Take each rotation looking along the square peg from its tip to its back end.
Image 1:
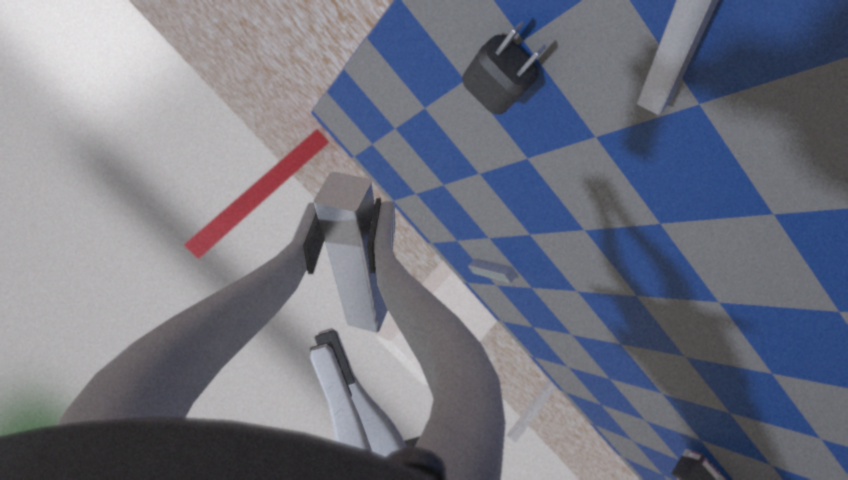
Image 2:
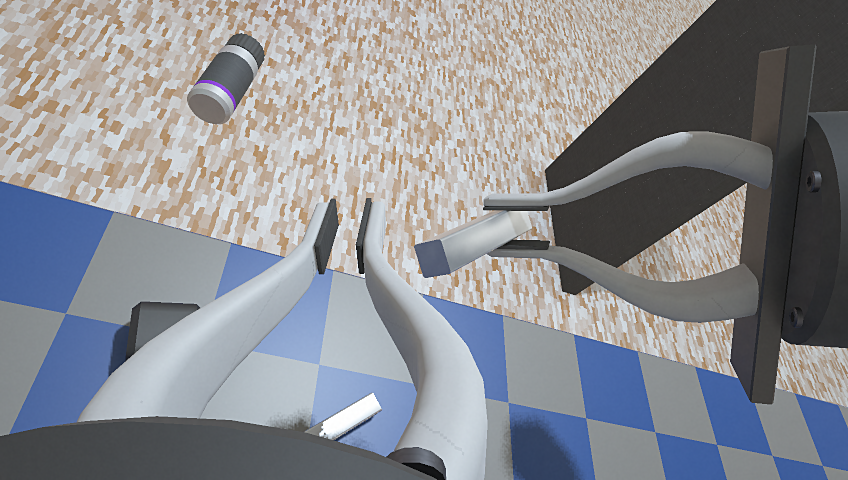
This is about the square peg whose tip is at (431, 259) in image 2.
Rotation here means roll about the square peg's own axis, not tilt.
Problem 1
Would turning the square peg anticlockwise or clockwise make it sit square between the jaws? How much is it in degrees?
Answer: 17 degrees clockwise
